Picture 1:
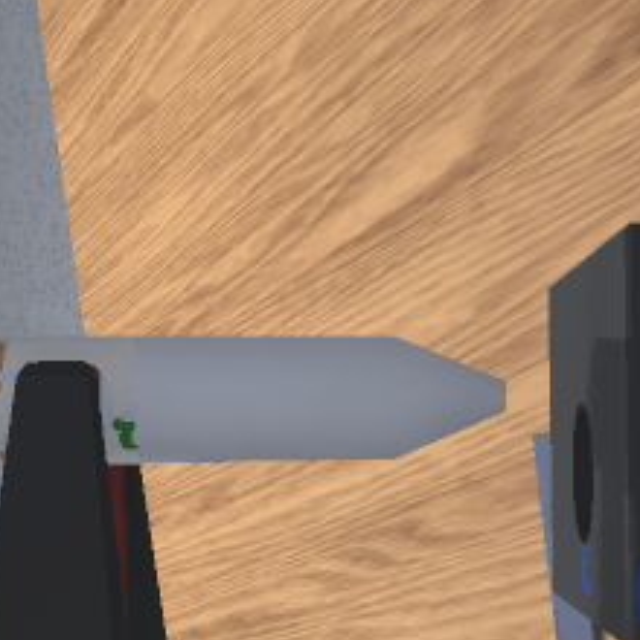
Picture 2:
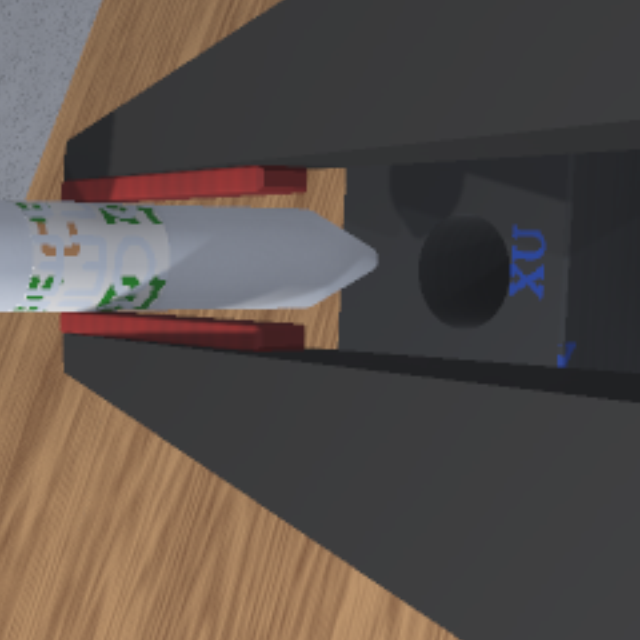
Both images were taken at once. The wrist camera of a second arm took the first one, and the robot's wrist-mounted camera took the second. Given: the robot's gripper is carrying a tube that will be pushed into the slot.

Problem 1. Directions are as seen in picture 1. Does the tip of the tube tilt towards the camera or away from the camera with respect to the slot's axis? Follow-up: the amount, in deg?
0°
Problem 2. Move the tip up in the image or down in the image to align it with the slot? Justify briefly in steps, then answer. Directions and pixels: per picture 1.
Tip at (505, 396), slot at (582, 473)
Gap along the axis ≈ 7.8 mm
Pushed straight in, it lands at (582, 395)
Its miss has a component of 78.2 px up in the image
Scale that way ≈ 9.91 px/mm
Offset = 78.2 / 9.91 = 7.9 mm
Answer: Down
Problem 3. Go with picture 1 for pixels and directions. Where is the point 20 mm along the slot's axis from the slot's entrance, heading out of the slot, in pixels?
(383, 477)
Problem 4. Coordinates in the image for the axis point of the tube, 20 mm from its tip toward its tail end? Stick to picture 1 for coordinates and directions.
(301, 398)
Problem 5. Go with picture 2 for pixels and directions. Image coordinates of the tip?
(368, 259)
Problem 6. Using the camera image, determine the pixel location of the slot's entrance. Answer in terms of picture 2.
(462, 271)
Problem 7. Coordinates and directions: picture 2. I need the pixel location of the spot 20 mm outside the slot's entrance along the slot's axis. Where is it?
(338, 271)
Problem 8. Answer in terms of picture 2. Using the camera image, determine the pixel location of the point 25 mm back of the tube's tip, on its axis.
(208, 257)
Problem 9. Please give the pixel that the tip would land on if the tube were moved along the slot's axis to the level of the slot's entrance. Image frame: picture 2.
(414, 259)
